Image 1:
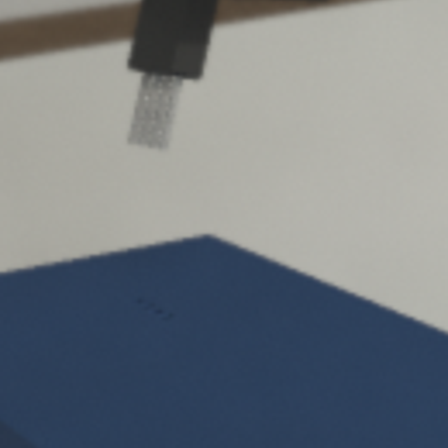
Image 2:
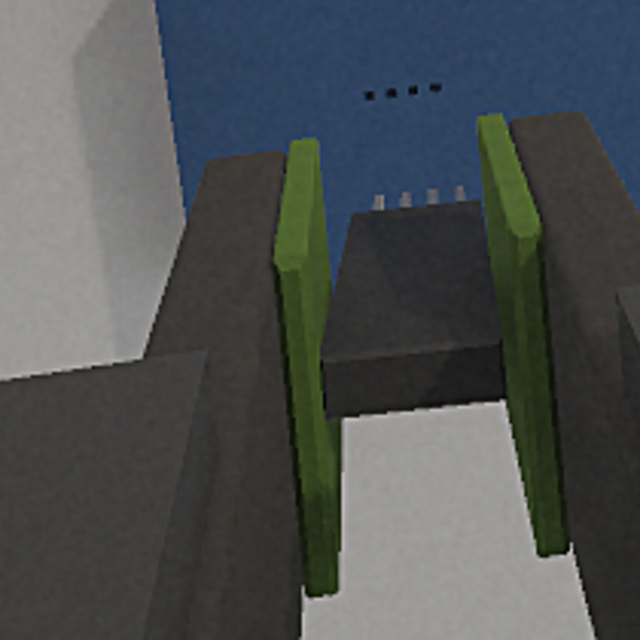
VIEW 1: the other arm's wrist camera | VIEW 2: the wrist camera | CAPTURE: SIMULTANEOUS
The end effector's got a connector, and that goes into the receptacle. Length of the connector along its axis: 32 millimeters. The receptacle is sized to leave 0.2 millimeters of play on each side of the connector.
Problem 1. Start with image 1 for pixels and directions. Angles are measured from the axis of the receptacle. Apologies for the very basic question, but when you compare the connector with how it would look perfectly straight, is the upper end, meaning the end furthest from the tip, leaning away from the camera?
Yes
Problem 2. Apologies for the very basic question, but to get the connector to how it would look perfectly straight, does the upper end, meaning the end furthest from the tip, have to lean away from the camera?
No
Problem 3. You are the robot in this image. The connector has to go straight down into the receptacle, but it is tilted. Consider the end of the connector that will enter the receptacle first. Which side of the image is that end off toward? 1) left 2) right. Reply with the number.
1
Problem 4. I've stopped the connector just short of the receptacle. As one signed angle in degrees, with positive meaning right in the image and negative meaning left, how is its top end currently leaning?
16°
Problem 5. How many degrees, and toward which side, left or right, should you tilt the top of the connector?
16 degrees, left
